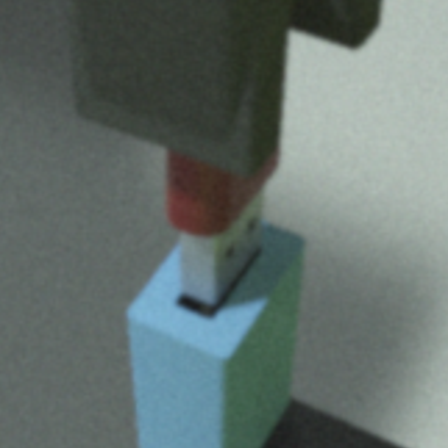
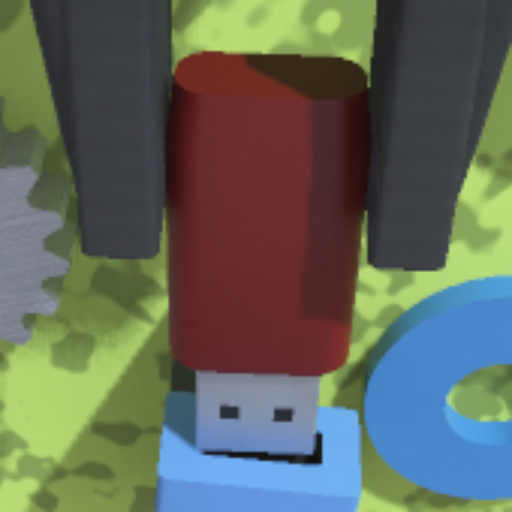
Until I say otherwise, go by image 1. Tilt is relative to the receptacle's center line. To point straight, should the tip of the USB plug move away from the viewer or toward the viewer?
away

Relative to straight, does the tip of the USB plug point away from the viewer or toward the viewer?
toward

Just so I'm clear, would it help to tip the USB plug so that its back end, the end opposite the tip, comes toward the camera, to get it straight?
Yes

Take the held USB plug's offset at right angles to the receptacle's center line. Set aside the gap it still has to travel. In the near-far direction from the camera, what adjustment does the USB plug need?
Move it nearer the camera.

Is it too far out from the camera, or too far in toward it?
Too far out from the camera, 0.7 mm.
